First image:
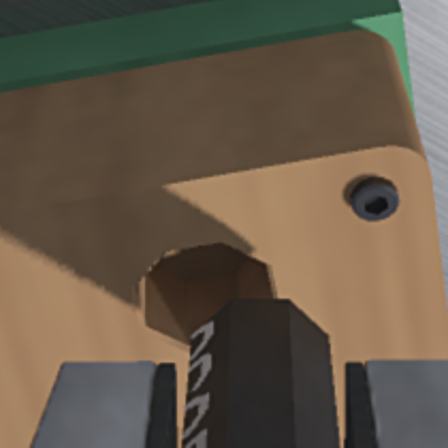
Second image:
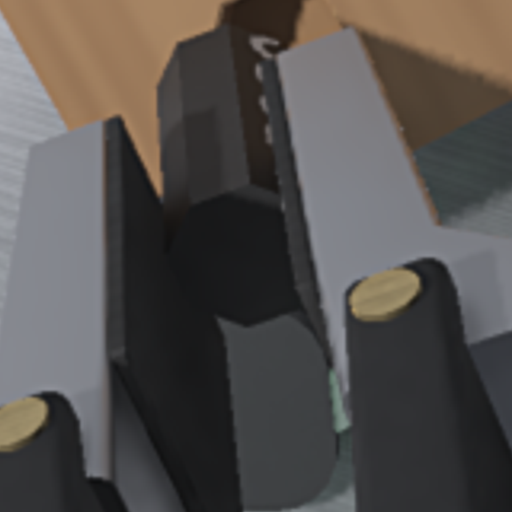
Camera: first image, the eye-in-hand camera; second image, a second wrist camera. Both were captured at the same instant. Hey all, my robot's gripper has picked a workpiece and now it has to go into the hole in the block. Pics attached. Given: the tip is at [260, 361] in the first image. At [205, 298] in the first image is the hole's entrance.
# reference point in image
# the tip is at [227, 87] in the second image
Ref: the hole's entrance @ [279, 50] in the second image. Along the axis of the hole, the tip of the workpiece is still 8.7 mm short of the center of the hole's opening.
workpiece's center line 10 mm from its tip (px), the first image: [260, 422]
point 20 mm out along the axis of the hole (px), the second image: [253, 92]
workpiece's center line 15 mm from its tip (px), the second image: [237, 166]
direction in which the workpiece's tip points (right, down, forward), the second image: [0.03, -0.32, 0.95]
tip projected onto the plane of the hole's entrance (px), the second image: [239, 69]
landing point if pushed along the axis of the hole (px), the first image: [252, 292]

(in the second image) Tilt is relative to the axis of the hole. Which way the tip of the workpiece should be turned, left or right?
It should be turned to the right.

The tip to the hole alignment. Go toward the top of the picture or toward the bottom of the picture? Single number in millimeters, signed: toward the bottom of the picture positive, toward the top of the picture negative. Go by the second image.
-2.1

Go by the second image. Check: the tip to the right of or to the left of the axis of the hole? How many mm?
3.9 mm left

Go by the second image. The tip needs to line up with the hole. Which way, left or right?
right

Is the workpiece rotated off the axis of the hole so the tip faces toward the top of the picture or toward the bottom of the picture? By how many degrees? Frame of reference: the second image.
15° up

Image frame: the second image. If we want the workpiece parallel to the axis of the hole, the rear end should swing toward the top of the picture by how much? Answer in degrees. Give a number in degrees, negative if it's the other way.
15
